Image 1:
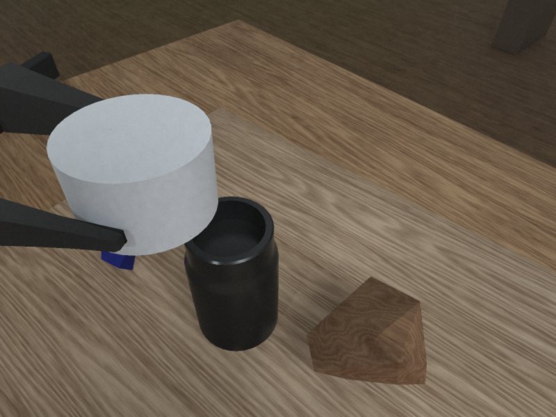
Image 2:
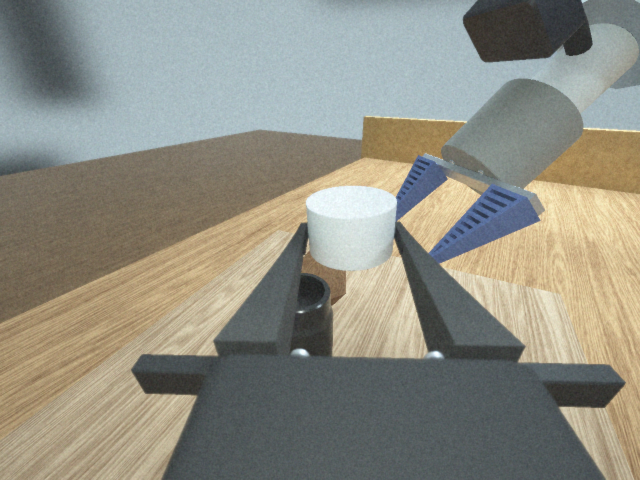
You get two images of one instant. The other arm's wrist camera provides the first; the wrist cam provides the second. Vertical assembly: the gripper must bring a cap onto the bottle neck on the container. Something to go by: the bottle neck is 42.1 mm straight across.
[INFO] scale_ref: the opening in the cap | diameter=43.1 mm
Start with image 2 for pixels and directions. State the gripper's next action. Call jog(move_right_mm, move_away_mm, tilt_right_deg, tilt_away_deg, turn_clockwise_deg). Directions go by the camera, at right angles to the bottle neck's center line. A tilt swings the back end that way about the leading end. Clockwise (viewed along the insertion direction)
jog(-31.6, 14.0, 2, -1, 0)
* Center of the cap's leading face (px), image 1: (149, 203)
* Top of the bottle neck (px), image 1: (228, 226)
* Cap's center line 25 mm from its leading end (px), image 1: (134, 143)
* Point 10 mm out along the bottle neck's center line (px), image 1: (226, 211)
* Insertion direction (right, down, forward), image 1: [0.00, 0.70, 0.72]
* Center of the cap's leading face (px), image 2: (350, 247)
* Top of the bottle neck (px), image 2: (299, 290)
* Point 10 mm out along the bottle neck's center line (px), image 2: (299, 278)
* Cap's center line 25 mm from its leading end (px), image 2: (350, 206)
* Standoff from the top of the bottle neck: 42.3 mm
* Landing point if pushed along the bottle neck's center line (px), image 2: (347, 304)
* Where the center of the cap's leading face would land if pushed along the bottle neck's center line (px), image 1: (171, 276)
